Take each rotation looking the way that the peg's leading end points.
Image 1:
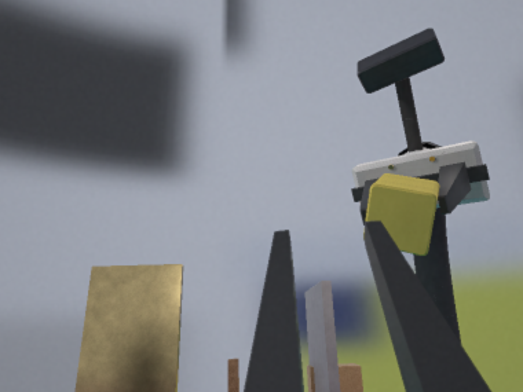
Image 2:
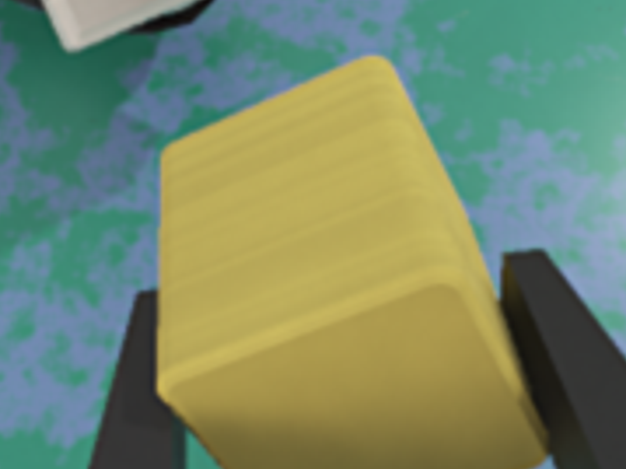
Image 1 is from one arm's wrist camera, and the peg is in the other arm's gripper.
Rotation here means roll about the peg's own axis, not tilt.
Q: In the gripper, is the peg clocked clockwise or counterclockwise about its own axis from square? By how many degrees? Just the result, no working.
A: 21° counterclockwise

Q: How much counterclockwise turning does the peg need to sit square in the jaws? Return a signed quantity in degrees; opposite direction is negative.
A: -21

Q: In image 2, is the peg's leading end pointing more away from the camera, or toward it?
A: Away
